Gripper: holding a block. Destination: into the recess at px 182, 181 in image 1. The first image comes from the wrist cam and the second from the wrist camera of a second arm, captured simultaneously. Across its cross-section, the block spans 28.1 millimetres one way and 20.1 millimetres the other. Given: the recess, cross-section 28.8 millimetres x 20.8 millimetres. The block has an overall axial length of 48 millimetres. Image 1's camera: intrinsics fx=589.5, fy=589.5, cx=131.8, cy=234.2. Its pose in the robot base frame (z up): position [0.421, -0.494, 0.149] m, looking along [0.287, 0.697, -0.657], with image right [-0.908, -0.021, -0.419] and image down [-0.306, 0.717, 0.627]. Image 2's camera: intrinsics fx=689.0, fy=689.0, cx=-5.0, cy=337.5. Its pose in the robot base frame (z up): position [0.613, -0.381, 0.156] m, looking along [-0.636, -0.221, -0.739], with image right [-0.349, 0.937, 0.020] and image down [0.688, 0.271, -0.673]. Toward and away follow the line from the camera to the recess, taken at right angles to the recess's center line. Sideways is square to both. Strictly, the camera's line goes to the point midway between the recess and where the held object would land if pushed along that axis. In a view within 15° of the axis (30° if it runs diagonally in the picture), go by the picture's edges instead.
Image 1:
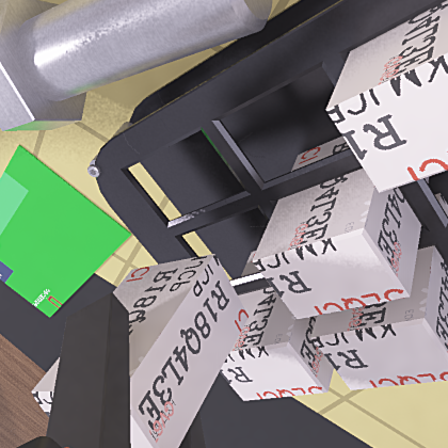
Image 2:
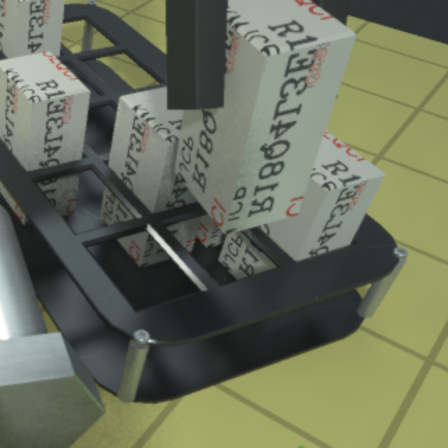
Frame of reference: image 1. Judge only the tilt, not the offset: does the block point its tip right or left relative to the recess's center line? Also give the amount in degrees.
5° right
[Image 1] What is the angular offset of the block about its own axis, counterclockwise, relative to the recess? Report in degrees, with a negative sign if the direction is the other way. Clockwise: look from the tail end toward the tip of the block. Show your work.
Across its tip, its midline runs from (173, 262) to (204, 316)
Matched to the recess, that would run from (170, 263) to (207, 316)
So it's rolled about 7° clockwise
Answer: -7
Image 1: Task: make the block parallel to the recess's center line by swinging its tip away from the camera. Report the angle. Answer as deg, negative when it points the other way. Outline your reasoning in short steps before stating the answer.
If it were straight, the block would be seen about 51° from end-on
It's seen about 47° from end-on
Its tail end leans 51 - 47 = 4° toward the camera, so its tip points away from the camera
Answer: -4
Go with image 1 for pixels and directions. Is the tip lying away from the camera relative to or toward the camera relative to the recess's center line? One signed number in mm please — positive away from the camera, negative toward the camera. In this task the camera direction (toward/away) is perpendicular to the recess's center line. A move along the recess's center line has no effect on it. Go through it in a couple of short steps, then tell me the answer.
Image 1: tip at (189, 290), recess at (182, 181)
Image 2: tip at (232, 194), recess at (142, 265)
Let g be the gap along the axis, d the offset away from image 1's camera, and s the offset to the right in image 1
s ≈ 16.4 mm
In image 1 it looks 23.7 mm out along the axis: 0.67 g + 0.74 d - 0.06 s = 23.7
In image 2 it looks 23.1 mm out along the axis: 0.76 g - 0.22 d + 0.61 s = 23.1
Solving: g = 21.3 mm, d = 14.1 mm
Answer: 14.1
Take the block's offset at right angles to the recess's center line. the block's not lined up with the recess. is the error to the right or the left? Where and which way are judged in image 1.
to the right
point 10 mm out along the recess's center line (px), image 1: (169, 202)
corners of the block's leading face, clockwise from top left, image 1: (136, 269), (215, 254), (246, 312), (167, 320)
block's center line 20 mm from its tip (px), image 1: (155, 339)
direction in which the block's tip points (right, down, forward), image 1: [0.48, -0.54, 0.69]
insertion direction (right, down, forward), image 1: [0.42, -0.63, 0.66]
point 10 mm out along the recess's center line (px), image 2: (149, 238)
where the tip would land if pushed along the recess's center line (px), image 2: (212, 255)
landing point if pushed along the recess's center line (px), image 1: (215, 240)
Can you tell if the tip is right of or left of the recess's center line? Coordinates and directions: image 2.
right
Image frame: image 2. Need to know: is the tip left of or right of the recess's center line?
right
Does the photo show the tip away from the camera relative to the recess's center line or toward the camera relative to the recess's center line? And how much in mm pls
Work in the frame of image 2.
11.7 mm away
